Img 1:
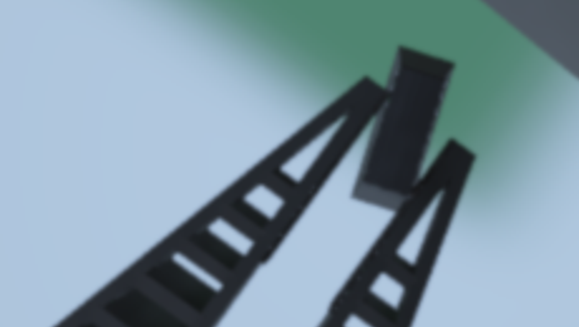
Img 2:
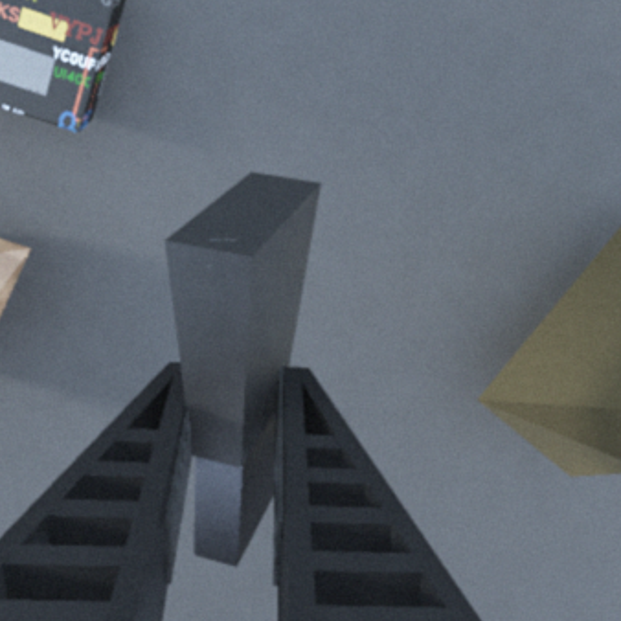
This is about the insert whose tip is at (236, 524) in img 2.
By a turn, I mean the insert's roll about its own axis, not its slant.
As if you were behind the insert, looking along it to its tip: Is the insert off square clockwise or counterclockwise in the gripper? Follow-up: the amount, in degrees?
18.3° clockwise

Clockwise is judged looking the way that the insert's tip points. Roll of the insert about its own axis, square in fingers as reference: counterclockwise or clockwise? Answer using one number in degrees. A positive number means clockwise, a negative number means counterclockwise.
18.3

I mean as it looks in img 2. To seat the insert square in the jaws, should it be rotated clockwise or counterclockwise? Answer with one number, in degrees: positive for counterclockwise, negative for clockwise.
18.3

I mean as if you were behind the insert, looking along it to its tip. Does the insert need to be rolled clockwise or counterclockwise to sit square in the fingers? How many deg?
18.3° counterclockwise
